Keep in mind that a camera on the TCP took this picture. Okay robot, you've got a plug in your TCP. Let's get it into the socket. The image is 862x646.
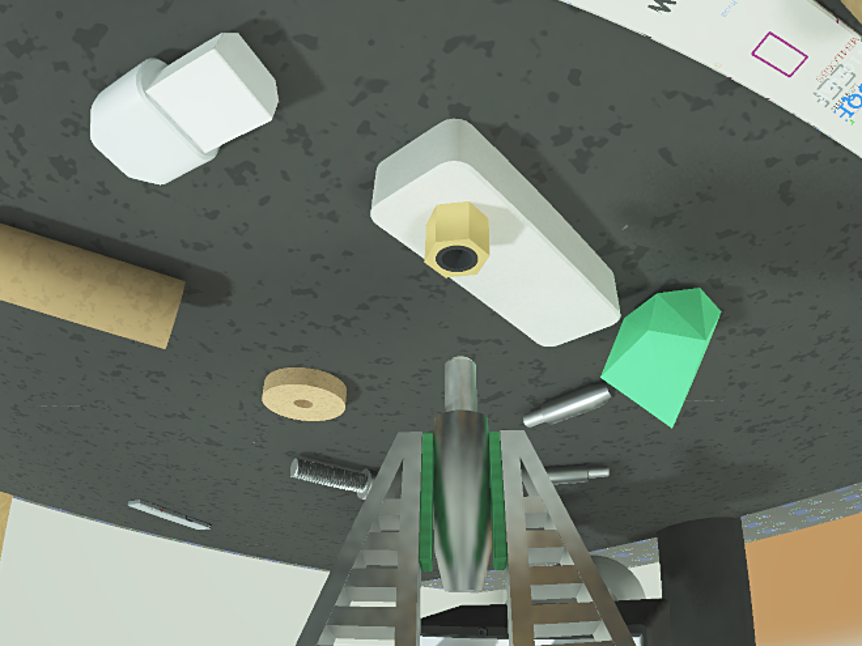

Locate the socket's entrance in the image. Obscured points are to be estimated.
(456,259)
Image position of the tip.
(460,361)
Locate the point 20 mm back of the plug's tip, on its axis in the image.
(461,471)
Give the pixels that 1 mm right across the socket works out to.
5.1
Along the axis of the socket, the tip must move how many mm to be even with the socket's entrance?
23 mm
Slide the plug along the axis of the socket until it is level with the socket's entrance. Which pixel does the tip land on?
(460,259)
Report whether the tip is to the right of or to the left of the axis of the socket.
Right
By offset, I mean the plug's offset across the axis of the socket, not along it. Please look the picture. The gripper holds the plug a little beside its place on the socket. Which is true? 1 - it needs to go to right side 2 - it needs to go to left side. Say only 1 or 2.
2
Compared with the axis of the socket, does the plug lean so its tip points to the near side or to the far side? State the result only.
Near side
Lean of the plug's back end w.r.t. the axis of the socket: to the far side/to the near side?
Far side
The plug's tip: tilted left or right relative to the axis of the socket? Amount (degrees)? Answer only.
0.9 degrees left
